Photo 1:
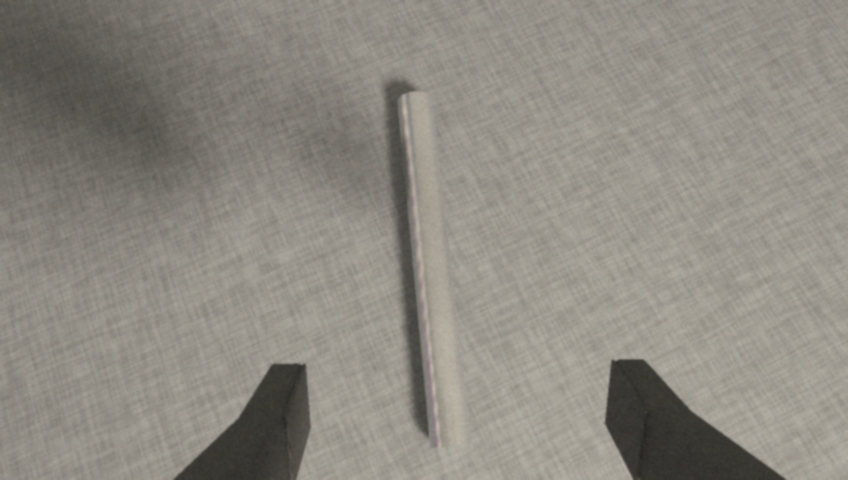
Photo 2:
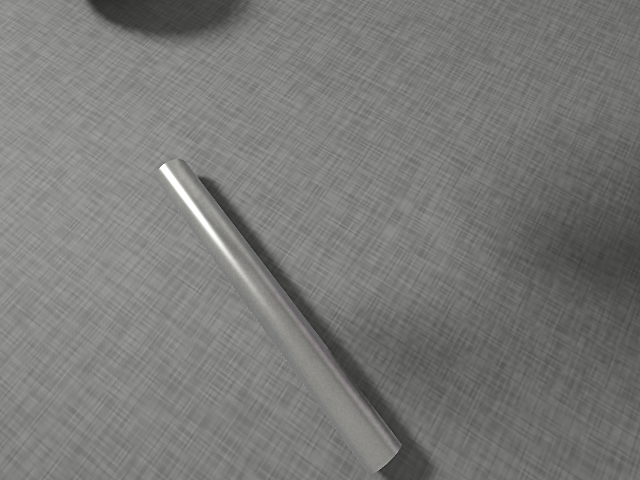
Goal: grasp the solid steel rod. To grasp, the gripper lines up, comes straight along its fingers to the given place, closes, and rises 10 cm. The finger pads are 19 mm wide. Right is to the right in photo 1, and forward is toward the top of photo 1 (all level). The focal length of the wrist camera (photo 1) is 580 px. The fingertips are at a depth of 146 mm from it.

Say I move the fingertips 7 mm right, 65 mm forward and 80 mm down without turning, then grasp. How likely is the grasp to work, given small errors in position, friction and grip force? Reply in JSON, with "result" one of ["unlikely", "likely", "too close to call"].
{"result": "unlikely"}
